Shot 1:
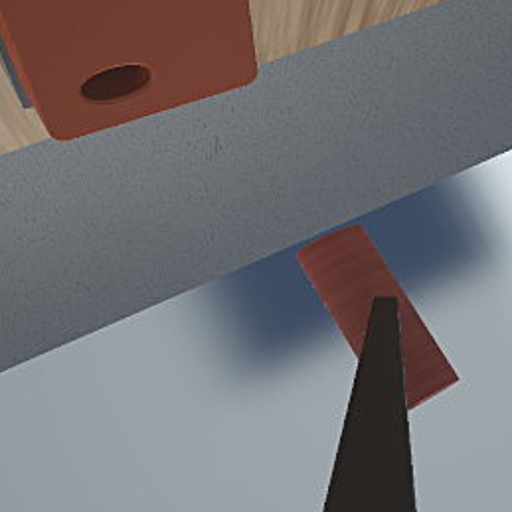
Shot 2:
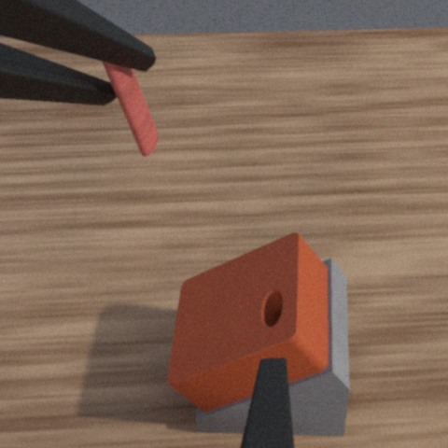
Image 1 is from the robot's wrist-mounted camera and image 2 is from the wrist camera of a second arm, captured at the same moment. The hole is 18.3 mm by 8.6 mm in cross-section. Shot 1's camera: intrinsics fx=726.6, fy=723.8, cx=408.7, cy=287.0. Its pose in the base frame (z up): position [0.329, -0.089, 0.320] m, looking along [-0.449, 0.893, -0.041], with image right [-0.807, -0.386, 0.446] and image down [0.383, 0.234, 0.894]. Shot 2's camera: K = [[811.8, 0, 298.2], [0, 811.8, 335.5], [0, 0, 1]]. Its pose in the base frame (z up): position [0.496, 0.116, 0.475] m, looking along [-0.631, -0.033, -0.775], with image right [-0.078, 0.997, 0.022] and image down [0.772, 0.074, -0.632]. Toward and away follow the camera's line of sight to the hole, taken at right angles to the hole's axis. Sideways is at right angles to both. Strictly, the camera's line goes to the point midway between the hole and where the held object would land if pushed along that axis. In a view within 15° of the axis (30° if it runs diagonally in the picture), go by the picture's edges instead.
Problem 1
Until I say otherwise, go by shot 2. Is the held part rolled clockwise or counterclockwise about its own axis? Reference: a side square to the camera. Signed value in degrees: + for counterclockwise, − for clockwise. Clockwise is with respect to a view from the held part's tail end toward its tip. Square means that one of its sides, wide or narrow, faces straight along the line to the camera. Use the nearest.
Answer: -21
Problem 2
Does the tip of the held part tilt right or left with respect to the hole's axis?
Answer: left
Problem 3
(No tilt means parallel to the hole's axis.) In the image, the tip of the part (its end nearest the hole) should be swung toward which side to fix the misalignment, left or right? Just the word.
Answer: right
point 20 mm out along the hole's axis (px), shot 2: (243, 278)
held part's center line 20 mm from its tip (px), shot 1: (378, 319)
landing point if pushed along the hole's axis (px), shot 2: (272, 276)
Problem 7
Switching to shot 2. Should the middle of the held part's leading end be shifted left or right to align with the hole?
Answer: left
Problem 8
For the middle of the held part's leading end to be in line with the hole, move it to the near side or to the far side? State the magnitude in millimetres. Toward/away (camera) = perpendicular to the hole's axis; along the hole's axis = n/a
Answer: 15.2 mm to the near side
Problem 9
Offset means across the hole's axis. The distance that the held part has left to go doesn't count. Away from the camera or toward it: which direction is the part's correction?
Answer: Toward the camera.
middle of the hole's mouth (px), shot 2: (272, 307)
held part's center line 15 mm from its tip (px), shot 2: (134, 105)
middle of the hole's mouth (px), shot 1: (117, 84)
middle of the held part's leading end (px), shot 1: (329, 240)
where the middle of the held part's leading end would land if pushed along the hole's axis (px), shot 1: (182, 63)
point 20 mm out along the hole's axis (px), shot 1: (146, 124)
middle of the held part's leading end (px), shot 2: (149, 142)
